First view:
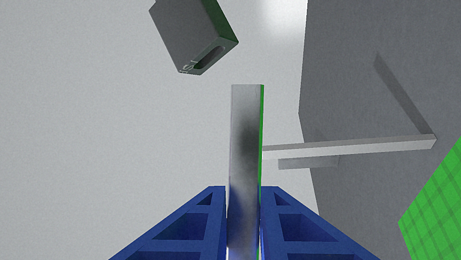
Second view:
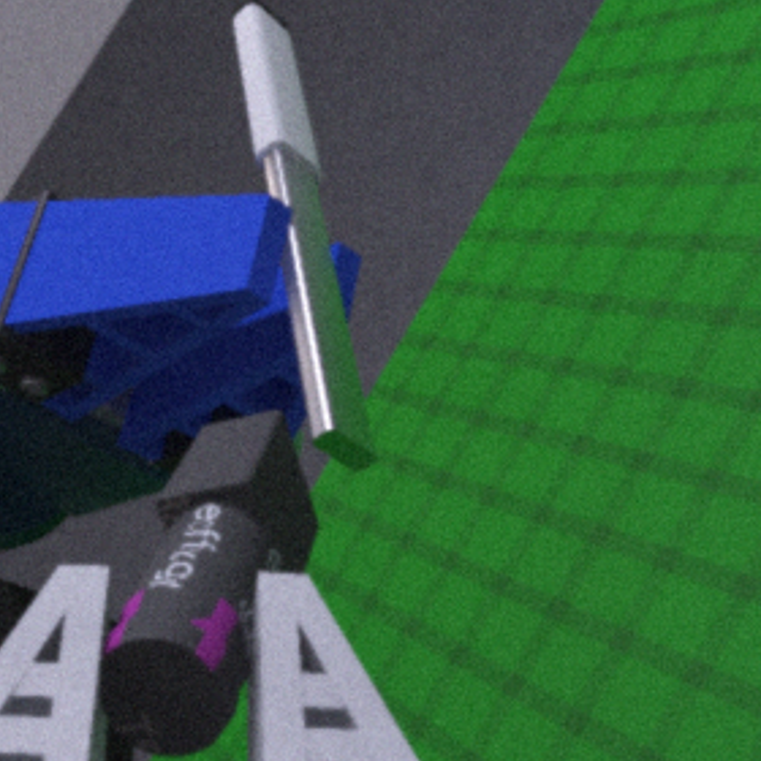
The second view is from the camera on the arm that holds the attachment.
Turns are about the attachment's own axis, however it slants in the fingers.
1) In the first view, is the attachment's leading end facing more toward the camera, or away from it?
toward
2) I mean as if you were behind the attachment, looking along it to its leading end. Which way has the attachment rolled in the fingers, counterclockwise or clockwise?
counterclockwise
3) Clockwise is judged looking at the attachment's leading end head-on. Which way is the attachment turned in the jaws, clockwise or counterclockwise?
clockwise
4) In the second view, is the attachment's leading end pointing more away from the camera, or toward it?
away
